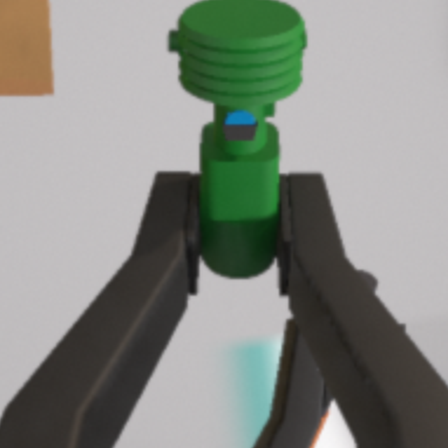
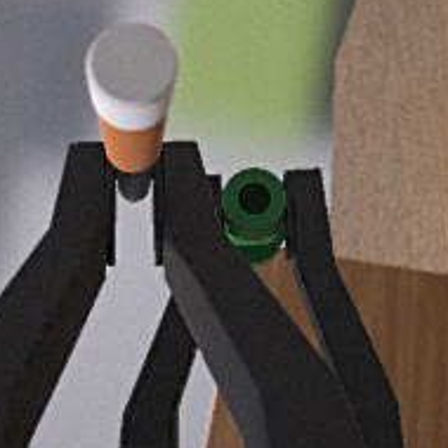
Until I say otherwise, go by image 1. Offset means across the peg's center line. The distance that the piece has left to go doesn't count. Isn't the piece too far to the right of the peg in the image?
No
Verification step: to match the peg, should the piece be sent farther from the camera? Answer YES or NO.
YES
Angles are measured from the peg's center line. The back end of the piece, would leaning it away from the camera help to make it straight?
Yes
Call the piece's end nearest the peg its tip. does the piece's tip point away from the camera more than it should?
yes
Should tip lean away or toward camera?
toward
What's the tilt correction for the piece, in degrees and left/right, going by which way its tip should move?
7° left
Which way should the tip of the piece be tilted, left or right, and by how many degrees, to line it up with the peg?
Left, 7 degrees
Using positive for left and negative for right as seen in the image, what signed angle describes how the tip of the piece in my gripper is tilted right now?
-7°
